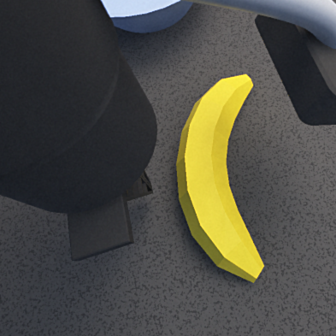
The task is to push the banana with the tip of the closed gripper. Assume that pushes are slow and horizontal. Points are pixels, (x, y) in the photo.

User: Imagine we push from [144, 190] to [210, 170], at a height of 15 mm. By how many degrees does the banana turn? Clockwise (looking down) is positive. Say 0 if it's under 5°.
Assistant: -12
